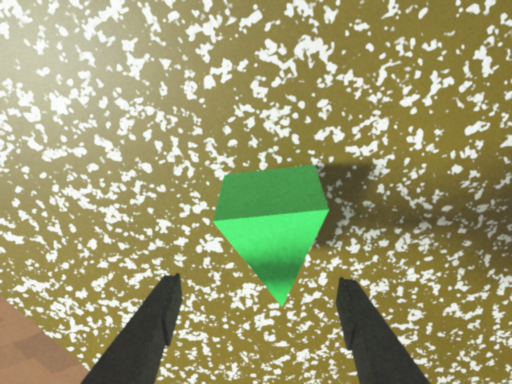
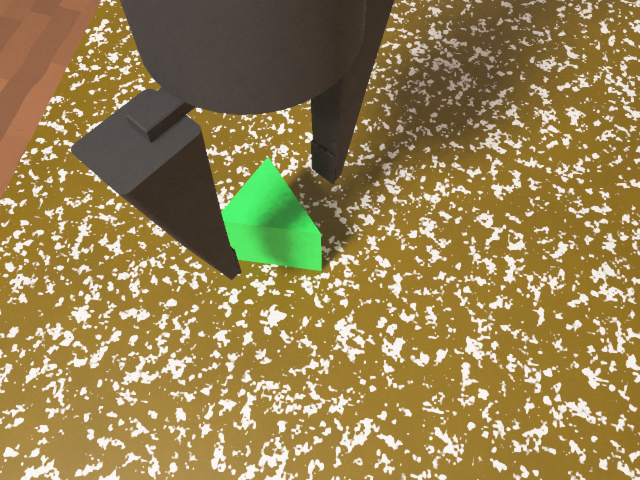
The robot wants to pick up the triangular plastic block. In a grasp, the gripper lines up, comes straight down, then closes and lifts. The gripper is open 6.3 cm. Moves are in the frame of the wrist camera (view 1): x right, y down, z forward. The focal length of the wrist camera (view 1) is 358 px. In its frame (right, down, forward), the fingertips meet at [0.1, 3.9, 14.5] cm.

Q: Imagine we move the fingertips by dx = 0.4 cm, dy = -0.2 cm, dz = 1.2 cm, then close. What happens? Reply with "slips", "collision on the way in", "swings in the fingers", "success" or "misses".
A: success

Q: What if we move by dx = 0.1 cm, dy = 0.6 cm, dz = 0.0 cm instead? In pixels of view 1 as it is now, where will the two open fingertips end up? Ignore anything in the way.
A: [183, 301] and [339, 305]

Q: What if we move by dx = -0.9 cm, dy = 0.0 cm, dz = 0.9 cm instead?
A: [165, 280] and [312, 284]

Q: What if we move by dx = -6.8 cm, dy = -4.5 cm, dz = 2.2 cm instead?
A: [46, 178] and [180, 180]

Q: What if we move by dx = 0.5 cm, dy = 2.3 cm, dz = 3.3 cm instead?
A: [205, 315] and [332, 318]

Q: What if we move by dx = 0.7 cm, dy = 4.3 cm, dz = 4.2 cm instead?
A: [211, 347] and [332, 350]

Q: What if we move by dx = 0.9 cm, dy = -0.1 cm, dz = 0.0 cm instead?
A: [203, 282] and [359, 286]

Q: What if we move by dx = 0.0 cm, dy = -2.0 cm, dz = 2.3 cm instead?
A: [191, 231] and [326, 234]

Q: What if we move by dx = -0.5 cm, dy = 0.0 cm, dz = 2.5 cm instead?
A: [182, 272] and [315, 275]
